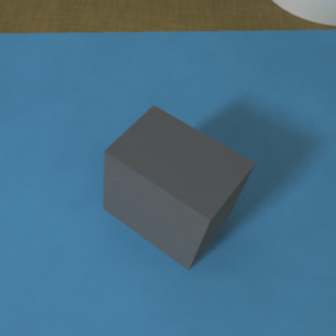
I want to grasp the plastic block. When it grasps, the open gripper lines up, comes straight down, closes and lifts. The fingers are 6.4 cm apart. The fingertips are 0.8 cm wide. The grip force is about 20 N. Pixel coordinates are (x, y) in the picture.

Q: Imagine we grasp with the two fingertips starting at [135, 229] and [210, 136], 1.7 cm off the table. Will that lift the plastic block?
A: Yes
